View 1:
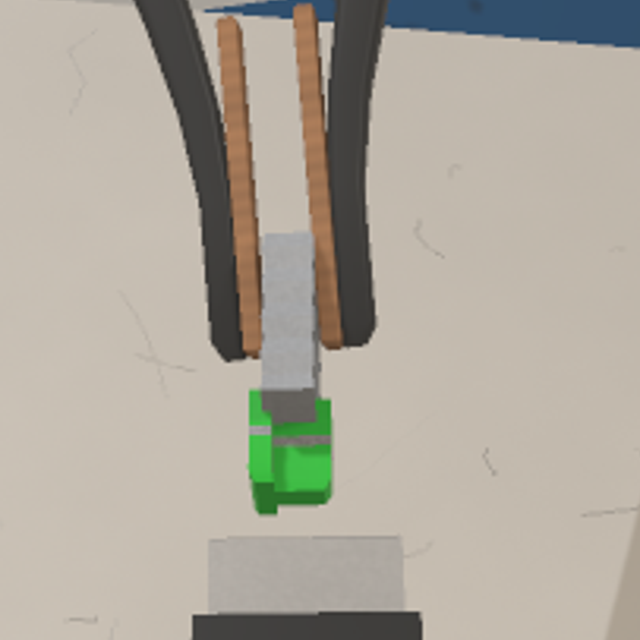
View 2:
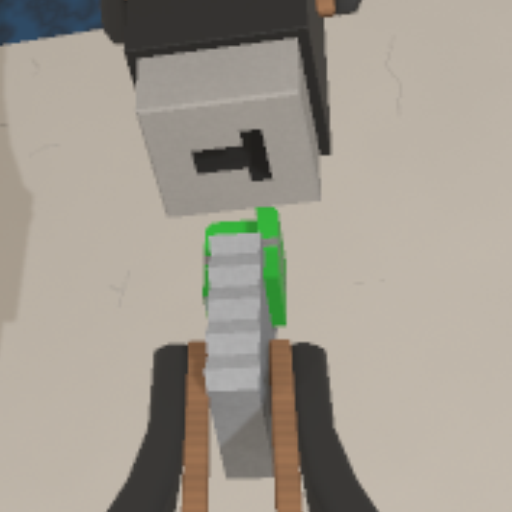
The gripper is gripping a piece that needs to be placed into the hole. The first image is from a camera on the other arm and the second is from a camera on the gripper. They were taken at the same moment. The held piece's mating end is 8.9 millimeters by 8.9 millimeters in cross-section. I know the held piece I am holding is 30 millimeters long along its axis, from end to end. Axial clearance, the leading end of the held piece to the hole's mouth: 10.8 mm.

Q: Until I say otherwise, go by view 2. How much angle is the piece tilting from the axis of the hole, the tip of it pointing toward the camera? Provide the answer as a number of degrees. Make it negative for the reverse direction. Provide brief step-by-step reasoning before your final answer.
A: Tip at x=244, y=229
20 mm back along its center line: x=242, y=363
If it were straight, that would be at x=245, y=363
The difference has a component of 0.5 px toward the camera
At about 5.41 px/mm, that's 0.5 / 5.41 = 0.1 mm
Its rear end leans asin(0.1 / 20) = 0° that way
Answer: 0
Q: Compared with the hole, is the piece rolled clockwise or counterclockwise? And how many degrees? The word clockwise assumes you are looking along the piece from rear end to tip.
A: clockwise, 3°
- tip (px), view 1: x=291, y=498
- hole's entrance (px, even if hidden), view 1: x=305, y=579
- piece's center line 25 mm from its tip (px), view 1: x=292, y=310
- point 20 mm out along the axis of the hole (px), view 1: x=303, y=420
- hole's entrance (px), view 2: x=230, y=158
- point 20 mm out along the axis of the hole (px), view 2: x=230, y=283
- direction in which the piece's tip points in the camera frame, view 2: [0.08, -0.72, 0.69]
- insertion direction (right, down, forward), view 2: [0.06, -0.73, 0.68]
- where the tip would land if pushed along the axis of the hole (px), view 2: x=244, y=164
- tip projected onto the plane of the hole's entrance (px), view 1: x=292, y=585
